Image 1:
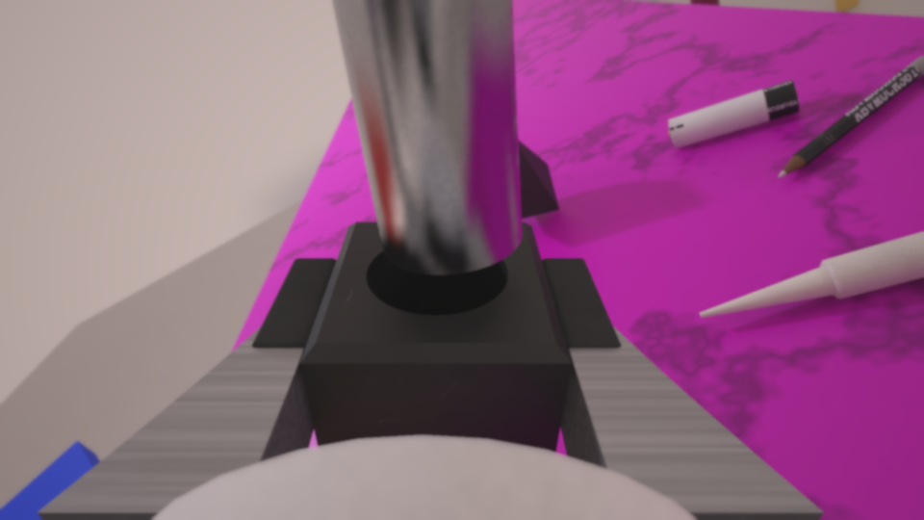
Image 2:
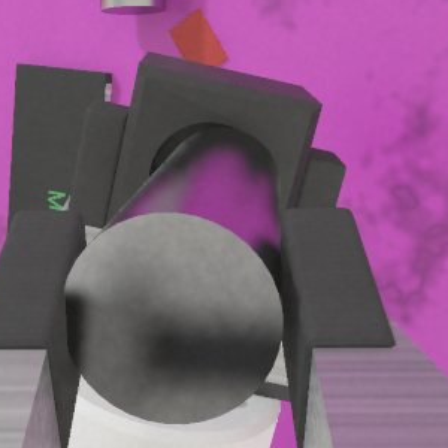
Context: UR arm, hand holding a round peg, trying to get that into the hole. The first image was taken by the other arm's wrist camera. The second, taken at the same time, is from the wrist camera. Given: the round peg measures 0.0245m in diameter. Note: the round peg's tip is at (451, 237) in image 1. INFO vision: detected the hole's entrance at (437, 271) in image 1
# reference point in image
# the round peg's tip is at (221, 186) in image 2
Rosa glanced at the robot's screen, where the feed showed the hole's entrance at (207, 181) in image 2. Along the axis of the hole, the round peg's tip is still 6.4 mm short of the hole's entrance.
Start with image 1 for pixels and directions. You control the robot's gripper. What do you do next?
Swing the round peg's tail end 6° right, pivoting on its tip. Shift the round peg 2.6 mm left and 1.0 mm towards the camera. Then guide it straight in.
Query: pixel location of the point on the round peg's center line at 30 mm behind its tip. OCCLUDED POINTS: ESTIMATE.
(429, 55)
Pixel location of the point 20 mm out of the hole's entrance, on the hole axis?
(435, 166)
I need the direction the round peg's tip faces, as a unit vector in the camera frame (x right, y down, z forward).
[0.11, 0.85, 0.51]
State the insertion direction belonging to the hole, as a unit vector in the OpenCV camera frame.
[0.00, 0.84, 0.54]
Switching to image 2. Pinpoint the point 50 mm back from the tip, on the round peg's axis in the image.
(197, 249)
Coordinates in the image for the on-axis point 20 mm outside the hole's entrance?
(209, 205)
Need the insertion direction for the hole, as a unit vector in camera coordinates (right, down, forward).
[0.02, -0.27, 0.96]
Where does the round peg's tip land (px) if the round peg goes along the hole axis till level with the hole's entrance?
(220, 179)
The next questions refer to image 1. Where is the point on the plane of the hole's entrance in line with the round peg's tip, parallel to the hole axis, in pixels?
(451, 268)
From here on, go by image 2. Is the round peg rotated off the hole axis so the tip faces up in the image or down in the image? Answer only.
down
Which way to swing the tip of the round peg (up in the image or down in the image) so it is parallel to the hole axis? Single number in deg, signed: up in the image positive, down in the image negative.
+3
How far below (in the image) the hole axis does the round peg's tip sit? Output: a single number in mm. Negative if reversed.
-0.5
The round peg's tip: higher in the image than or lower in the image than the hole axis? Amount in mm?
higher, 0.5 mm
